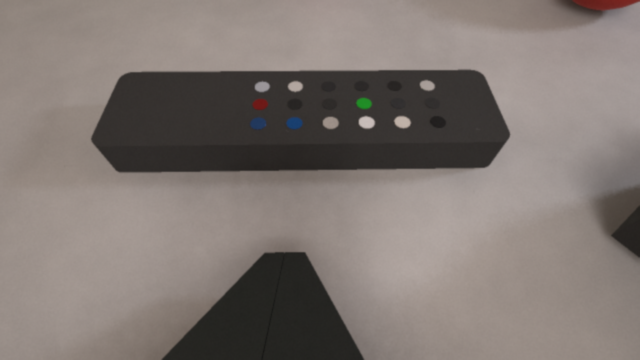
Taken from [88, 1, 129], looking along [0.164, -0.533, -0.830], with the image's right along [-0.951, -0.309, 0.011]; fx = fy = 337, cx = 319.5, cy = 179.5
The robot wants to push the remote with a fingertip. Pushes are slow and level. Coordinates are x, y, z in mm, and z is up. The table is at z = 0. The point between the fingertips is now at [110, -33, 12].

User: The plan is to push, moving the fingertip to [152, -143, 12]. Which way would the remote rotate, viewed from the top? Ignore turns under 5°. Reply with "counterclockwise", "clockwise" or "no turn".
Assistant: clockwise

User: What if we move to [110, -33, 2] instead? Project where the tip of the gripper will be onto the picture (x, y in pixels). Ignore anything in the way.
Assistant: [287, 281]

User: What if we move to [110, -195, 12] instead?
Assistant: [382, 24]

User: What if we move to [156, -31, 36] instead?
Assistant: [140, 207]
